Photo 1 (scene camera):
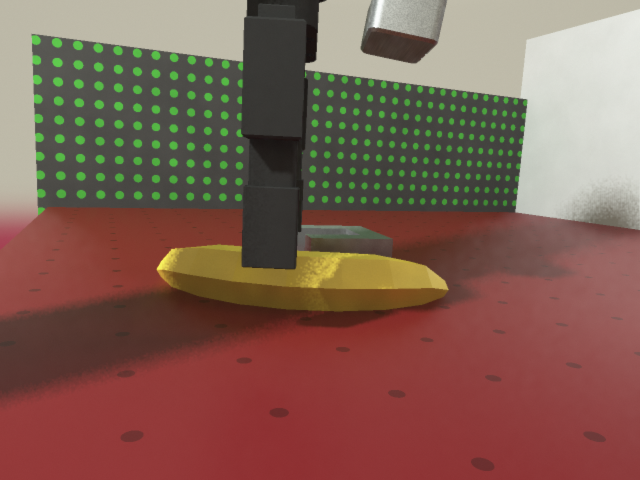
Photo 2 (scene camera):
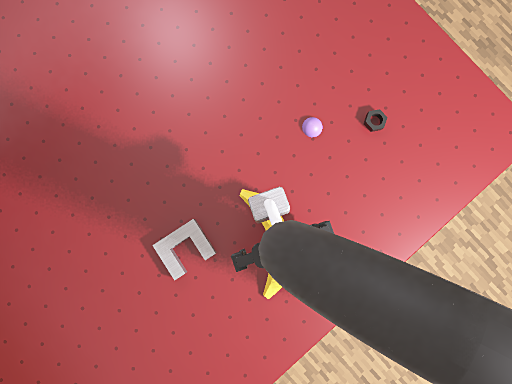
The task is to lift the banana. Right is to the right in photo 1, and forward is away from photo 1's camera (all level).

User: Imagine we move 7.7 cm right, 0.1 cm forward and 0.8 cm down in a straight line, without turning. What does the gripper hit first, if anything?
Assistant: Nothing
